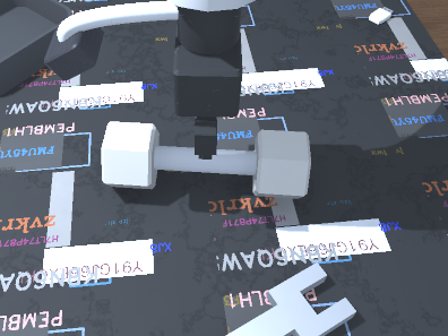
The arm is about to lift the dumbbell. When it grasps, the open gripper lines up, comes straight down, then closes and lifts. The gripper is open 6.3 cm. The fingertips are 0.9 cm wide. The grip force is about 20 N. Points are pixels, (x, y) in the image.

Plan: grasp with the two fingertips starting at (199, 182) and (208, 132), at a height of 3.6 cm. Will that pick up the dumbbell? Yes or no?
No
